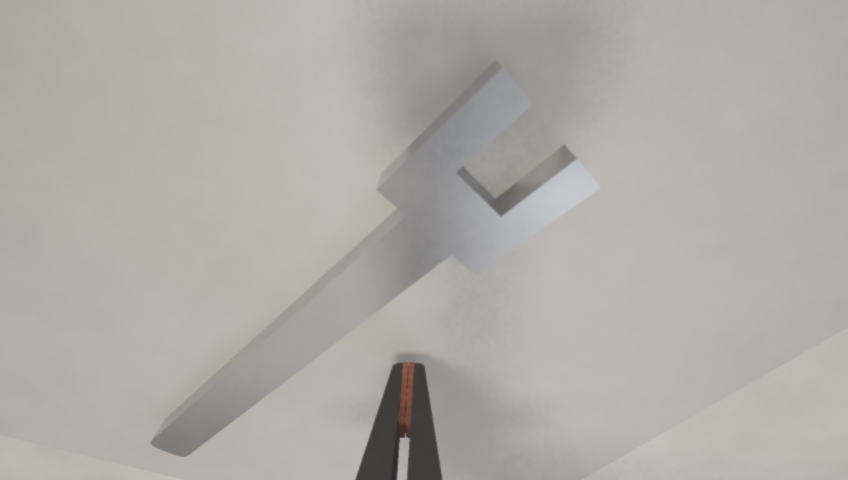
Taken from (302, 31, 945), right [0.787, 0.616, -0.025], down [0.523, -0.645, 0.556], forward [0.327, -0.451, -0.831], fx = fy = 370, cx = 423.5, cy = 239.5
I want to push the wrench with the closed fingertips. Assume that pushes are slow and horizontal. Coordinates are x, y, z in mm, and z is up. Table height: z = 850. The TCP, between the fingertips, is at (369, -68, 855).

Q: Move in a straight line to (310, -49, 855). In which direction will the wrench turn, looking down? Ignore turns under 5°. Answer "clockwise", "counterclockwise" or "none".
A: counterclockwise

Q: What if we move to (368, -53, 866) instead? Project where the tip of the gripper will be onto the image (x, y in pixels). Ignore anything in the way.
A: (430, 372)

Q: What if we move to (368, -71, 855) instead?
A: (402, 370)

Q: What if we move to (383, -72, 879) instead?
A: (428, 450)

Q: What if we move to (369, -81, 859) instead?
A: (388, 392)
